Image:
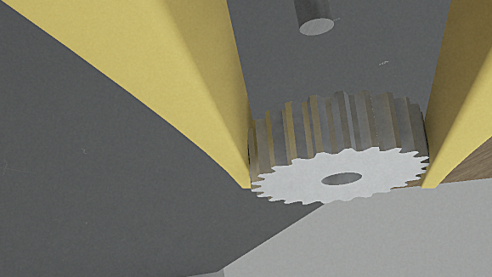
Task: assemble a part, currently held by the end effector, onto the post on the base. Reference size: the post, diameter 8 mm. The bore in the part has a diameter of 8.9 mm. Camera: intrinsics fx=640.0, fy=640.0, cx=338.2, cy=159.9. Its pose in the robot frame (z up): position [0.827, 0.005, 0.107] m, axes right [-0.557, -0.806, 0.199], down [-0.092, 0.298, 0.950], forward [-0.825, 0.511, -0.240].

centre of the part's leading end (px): (334,128)
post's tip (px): (316,27)
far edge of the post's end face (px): (318,34)
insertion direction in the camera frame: [-0.20, -0.95, 0.24]
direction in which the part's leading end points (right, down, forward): [-0.13, -0.94, 0.31]
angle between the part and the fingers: 94 degrees
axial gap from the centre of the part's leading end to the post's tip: 23.8 mm
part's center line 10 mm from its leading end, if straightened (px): (343,171)
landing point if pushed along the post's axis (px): (314,31)

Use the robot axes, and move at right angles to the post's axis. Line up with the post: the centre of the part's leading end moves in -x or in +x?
+x

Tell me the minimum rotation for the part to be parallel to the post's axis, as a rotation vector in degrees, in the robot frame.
[1, -5, 0]

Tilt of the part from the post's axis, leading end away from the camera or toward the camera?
away

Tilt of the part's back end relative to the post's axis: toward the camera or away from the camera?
toward

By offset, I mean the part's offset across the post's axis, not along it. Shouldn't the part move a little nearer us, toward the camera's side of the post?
Yes

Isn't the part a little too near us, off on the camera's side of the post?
No

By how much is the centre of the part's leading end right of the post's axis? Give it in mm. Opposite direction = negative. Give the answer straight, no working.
-0.8

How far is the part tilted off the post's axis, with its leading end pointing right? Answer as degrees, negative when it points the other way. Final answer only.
4

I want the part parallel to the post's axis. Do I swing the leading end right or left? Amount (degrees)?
left, 4 degrees
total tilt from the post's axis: 6 degrees
